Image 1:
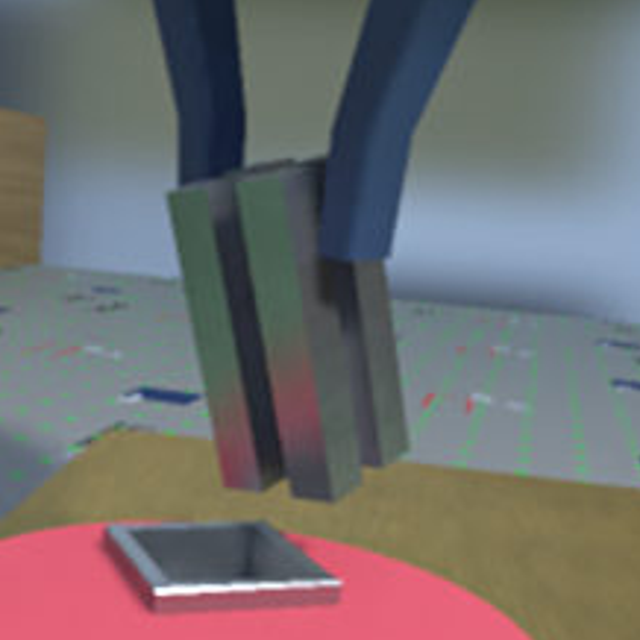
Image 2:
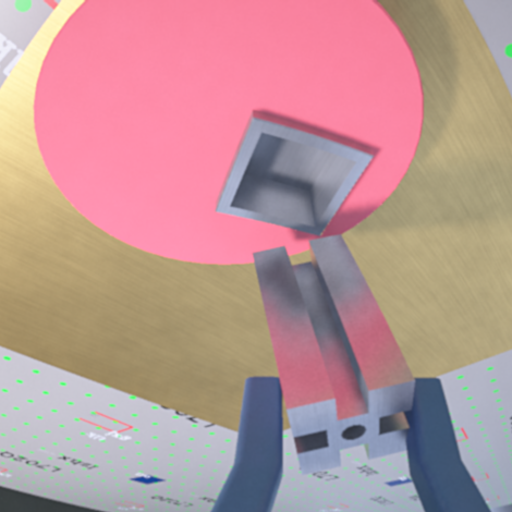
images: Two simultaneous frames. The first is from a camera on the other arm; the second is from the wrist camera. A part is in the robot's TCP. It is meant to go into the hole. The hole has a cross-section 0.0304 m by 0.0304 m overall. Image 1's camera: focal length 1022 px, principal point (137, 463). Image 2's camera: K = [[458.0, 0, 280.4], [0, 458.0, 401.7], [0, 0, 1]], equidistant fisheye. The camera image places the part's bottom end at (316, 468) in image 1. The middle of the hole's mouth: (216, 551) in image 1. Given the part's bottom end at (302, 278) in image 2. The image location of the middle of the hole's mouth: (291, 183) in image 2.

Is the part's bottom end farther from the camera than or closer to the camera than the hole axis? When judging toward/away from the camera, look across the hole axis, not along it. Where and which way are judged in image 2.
Farther
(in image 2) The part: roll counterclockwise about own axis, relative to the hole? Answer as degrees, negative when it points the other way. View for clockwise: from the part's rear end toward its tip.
+28.7
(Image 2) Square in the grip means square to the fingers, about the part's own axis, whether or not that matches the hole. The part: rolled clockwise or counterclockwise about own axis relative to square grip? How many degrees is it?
Counterclockwise, 8.8 degrees
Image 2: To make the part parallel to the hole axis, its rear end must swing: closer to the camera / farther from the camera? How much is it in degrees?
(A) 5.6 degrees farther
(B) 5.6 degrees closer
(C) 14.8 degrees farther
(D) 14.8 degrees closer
C
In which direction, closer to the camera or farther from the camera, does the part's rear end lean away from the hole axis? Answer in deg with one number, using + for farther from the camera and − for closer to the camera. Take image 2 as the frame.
-14.8
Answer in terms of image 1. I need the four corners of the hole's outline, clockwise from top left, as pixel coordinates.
(125, 529), (255, 525), (315, 575), (169, 581)
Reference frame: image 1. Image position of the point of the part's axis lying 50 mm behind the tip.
(279, 249)
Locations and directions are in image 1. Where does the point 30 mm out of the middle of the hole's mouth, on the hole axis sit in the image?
(229, 409)
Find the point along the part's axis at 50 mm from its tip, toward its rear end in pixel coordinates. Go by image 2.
(338, 383)
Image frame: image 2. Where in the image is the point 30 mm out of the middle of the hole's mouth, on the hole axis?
(298, 251)
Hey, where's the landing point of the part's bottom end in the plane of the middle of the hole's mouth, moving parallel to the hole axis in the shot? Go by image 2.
(299, 251)
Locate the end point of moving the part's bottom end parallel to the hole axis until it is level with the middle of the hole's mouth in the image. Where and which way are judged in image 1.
(310, 523)
